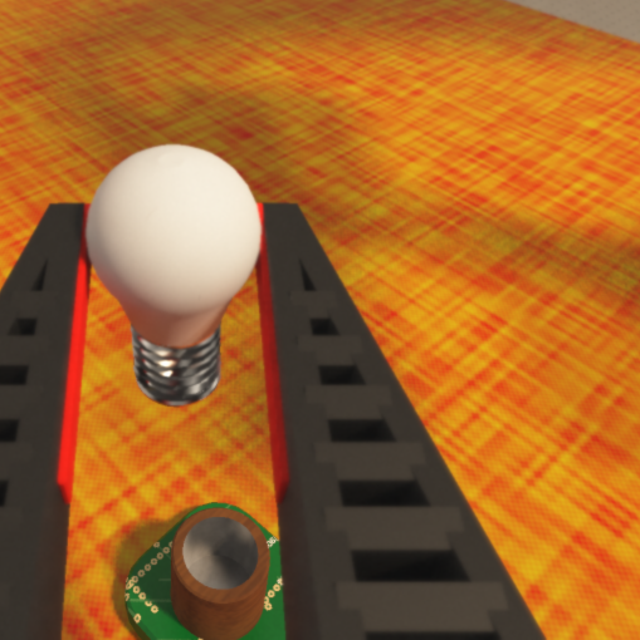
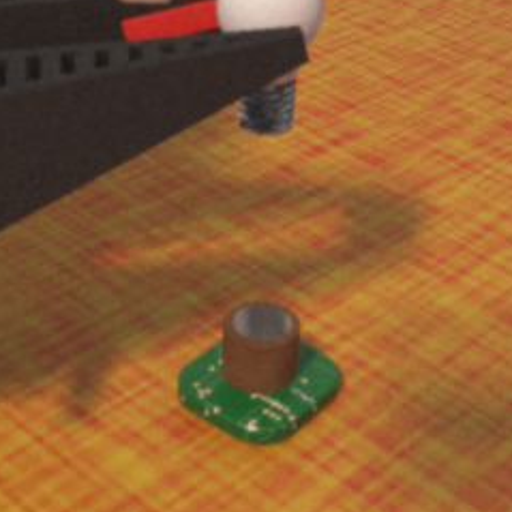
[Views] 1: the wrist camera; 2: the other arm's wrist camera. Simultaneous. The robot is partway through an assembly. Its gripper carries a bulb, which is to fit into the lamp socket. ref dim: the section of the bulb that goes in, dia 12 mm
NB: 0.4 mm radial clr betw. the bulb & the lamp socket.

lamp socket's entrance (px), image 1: (220, 551)
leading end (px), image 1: (177, 374)
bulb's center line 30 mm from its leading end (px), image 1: (172, 198)
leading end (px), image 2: (265, 124)
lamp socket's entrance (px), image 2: (262, 322)
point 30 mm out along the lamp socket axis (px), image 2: (270, 204)
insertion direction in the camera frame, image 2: [-0.08, 0.86, 0.50]
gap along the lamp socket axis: 44.5 mm
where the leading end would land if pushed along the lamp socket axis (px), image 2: (254, 301)
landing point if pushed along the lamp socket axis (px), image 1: (174, 556)
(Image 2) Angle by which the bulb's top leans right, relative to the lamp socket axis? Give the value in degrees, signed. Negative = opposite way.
-1
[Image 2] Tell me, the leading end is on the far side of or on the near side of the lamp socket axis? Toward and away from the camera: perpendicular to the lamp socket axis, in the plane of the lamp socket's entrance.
far side
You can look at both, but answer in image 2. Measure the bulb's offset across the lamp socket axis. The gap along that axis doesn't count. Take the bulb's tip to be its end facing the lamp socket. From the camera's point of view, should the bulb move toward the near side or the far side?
Toward the near side.
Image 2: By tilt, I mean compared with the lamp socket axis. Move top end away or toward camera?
toward
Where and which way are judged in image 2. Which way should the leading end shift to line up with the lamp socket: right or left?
right
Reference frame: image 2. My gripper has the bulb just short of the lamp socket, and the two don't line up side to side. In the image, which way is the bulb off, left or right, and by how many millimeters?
Left, 2.1 mm
